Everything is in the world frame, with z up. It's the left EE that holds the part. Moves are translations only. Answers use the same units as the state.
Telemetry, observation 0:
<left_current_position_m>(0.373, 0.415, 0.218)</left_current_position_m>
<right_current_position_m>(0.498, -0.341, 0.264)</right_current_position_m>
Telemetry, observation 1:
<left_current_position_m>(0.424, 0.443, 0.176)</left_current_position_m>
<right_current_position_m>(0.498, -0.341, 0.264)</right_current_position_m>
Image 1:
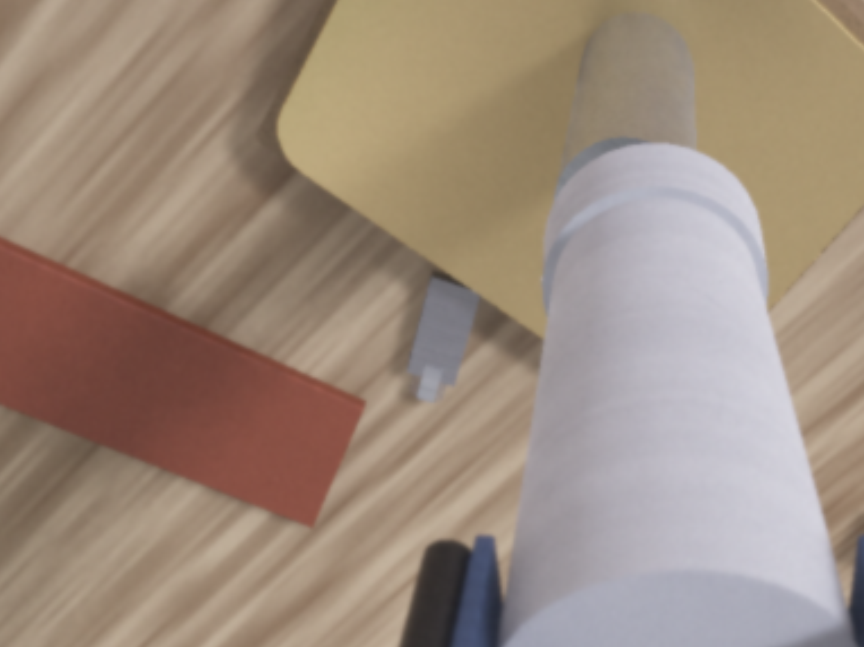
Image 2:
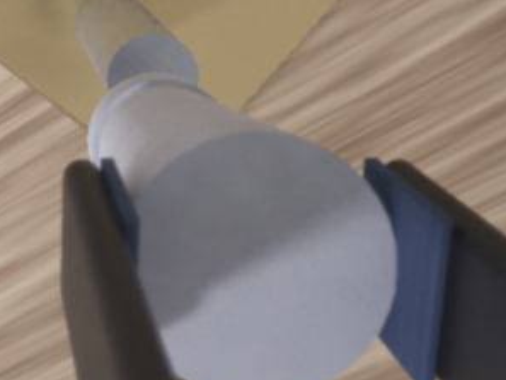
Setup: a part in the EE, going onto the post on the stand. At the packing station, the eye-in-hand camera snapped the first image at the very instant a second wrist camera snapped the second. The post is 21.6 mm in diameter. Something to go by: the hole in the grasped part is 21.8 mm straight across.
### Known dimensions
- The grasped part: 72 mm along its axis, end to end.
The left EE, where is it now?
(0.424, 0.443, 0.176)
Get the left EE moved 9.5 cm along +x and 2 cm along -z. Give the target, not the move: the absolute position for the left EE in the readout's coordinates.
(0.519, 0.443, 0.156)
